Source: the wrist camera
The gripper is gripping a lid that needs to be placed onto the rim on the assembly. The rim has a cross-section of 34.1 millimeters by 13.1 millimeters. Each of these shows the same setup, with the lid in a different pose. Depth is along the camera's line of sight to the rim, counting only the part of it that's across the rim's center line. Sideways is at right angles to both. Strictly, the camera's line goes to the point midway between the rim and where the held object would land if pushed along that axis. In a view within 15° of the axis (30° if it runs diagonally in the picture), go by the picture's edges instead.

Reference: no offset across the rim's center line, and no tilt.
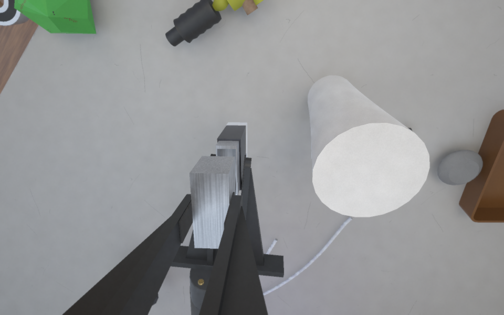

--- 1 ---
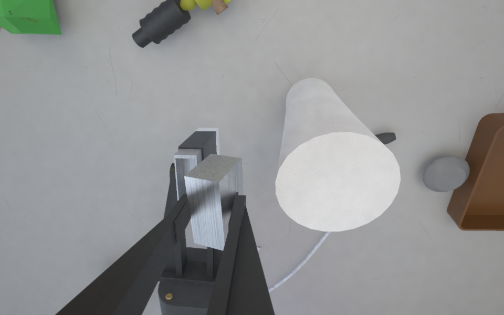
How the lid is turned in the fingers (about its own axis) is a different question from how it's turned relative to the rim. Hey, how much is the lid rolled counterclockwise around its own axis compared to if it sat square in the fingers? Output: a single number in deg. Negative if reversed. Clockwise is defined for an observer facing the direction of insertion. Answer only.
1

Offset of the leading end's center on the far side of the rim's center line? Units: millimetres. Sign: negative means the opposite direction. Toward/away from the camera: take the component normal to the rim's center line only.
-15.3

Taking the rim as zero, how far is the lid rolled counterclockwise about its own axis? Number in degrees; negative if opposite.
0

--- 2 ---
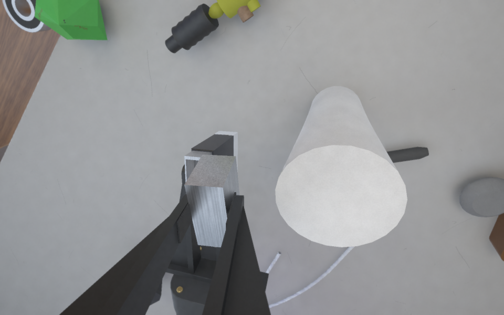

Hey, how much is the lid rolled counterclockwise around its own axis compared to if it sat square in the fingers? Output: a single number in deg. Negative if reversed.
2

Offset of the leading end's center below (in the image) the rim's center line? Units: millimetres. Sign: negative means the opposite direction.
-8.0

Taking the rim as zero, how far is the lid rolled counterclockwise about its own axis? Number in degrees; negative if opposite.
1

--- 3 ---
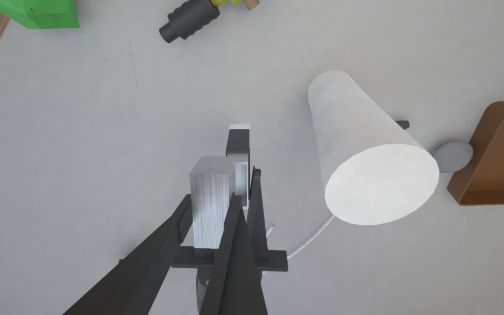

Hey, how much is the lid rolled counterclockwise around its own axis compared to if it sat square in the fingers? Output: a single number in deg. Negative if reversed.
0

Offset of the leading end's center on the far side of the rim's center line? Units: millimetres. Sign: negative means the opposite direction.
-9.3

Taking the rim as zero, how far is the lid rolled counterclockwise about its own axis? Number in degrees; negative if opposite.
0

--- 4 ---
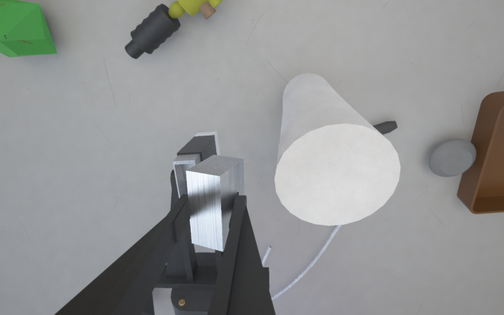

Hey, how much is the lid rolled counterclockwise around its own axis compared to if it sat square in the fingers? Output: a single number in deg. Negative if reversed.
0

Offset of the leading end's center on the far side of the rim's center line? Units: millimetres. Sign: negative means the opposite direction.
-16.7

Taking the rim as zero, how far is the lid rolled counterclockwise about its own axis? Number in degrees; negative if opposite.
-5

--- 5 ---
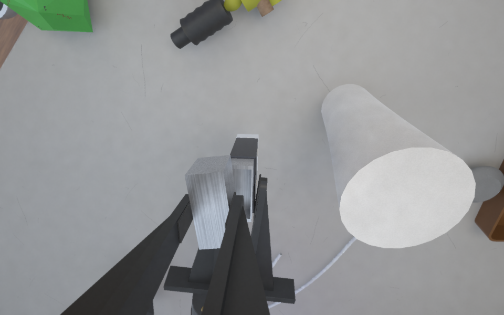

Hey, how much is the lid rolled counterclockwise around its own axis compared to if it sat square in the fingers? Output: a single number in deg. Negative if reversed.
7

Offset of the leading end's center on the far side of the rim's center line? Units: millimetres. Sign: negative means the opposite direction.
-1.4

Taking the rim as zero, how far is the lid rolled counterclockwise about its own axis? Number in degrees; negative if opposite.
8

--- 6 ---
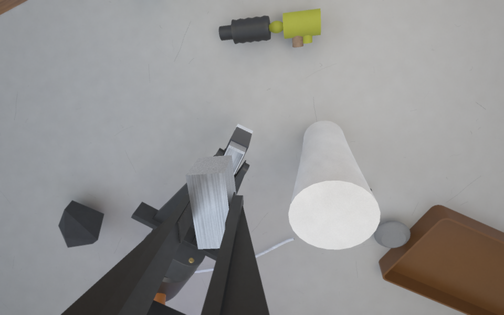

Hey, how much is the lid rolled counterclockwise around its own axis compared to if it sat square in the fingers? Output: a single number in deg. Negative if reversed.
5

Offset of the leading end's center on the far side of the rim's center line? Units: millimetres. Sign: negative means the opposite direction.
-10.7

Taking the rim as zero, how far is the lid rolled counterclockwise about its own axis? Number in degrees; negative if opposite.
30

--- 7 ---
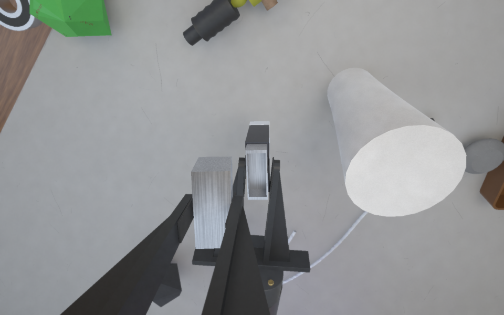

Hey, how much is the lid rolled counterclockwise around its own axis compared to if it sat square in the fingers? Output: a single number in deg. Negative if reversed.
0

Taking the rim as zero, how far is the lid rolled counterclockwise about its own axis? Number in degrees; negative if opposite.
-2
